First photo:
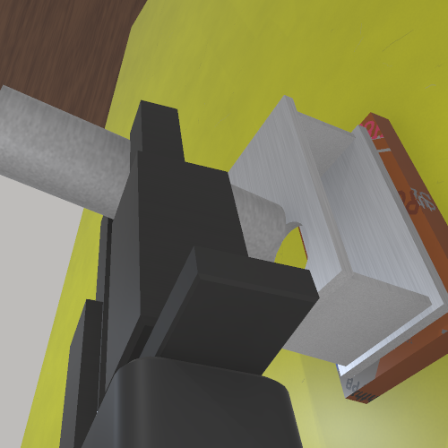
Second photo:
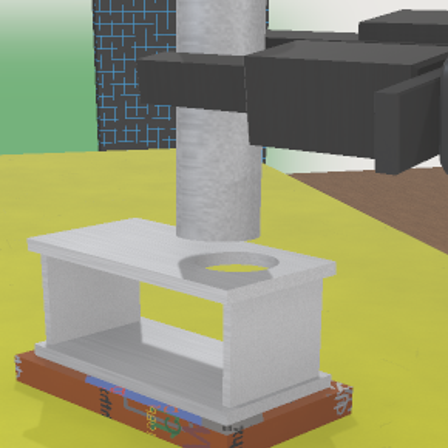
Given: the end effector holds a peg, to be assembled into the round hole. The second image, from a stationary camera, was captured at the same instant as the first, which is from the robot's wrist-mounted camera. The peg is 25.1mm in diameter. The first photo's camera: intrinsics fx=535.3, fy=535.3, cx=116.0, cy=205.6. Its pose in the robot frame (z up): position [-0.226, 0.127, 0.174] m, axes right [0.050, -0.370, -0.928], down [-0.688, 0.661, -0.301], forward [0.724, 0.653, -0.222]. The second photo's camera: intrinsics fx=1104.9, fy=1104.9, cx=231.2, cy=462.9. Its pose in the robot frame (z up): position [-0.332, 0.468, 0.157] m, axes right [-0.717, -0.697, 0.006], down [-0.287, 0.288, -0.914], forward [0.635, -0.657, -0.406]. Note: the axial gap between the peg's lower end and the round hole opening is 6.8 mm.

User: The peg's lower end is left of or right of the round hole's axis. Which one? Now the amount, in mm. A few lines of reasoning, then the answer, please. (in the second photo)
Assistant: Leading end at (218, 235), round hole at (236, 261)
Gap along the axis ≈ 6.8 mm
Pushed straight in, it lands at (218, 257)
Its miss has a component of 19.0 px left
Scale that way ≈ 3.33 px/mm
Offset = 19.0 / 3.33 = 5.7 mm
So: 5.7 mm left

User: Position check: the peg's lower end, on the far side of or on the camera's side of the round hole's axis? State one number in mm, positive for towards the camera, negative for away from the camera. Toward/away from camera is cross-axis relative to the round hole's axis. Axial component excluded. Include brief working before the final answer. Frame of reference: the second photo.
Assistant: The second photo: leading end at (218, 235), round hole at (236, 261)
The first photo: leading end at (262, 238), round hole at (284, 258)
Let g be the gap along the axis, d the offset away from the second photo's camera, and s the offset to the right in the second photo
s ≈ -5.7 mm
In the second photo it looks 7.7 mm out along the axis: 0.97 g + 0.24 d = 7.7
In the first photo it looks -4.1 mm across the axis (down is positive): -1.0 d - 0.04 s = -4.1
Solving: g = 6.9 mm, d = 4.3 mm
So: -4.3

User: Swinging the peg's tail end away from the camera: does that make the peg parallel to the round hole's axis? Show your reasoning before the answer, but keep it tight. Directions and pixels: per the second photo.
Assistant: If it were straight, the peg would be seen about 78° from end-on
It's seen about 81° from end-on
Its tail end leans 81 - 78 = 3° away from the camera, so its leading end points towards the camera
So: no

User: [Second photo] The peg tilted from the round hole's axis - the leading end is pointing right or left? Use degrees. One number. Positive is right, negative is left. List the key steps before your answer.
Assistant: Leading end at (218, 235)
50 mm back along its center line: (220, 57)
If it were straight, that would be at (218, 57)
The difference has a component of 2.2 px right
At about 3.54 px/mm, that's 2.2 / 3.54 = 0.6 mm
Its tail end leans asin(0.6 / 50) = 1° that way, so its leading end points left
So: -1
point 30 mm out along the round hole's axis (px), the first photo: (203, 231)
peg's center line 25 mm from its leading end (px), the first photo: (198, 211)
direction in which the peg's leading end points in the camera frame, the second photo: [-0.02, 0.94, 0.35]
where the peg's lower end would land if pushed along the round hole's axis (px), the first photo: (279, 243)
